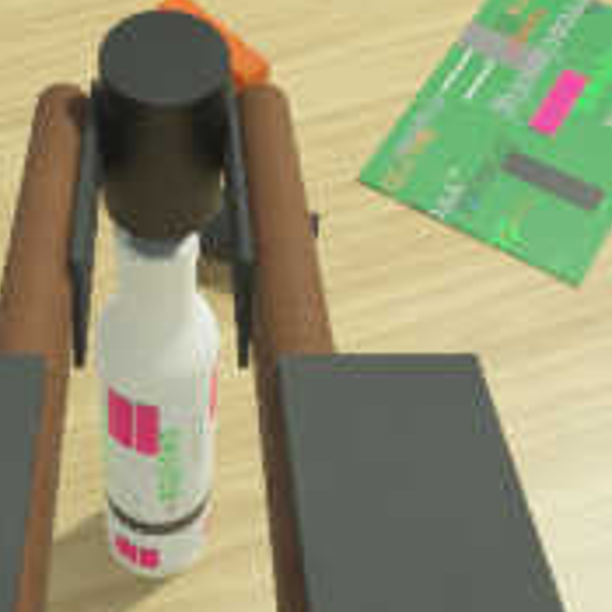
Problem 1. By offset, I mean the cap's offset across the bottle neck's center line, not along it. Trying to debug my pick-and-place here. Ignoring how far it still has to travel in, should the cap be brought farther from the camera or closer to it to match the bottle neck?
Farther
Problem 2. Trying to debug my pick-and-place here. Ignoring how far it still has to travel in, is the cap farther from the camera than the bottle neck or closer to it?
Closer
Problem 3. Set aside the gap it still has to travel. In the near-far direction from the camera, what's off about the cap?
It's too near the camera.
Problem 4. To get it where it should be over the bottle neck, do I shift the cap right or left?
left
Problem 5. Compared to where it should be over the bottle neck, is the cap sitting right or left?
right
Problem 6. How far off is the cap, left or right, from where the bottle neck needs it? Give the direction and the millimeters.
1 mm right
